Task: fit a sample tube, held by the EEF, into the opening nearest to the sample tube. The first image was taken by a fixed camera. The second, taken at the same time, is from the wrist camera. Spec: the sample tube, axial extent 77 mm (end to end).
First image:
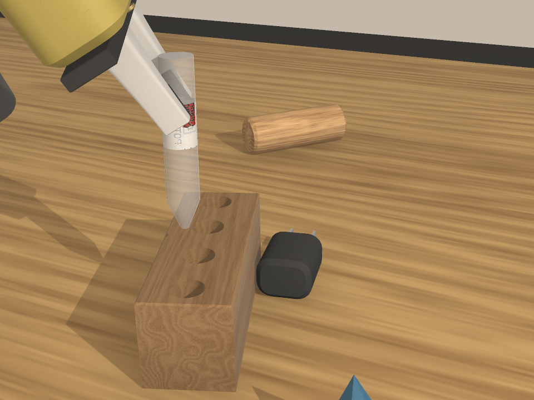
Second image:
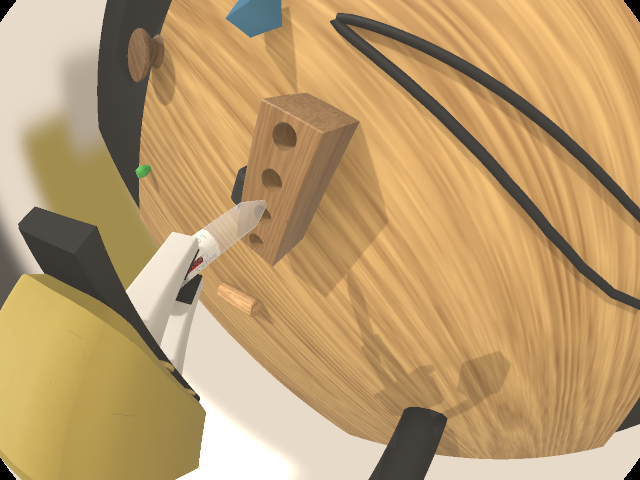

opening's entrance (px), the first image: (198, 255)
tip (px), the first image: (184, 227)
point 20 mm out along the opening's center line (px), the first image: (195, 214)
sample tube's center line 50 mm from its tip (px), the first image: (179, 119)
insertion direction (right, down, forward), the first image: [0.02, 0.92, 0.40]
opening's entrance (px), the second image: (271, 181)
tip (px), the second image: (264, 202)
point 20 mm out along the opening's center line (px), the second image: (246, 195)
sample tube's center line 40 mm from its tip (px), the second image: (208, 244)
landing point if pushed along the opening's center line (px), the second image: (277, 194)
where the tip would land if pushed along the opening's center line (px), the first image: (186, 248)
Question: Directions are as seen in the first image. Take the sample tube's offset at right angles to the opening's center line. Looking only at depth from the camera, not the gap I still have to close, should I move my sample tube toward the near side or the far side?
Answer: Toward the near side.
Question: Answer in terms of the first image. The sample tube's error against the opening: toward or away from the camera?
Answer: Away
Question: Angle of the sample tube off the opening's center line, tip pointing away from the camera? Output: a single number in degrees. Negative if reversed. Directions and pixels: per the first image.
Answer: -3
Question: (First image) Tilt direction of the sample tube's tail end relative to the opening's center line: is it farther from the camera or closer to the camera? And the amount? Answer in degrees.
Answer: farther, 3°
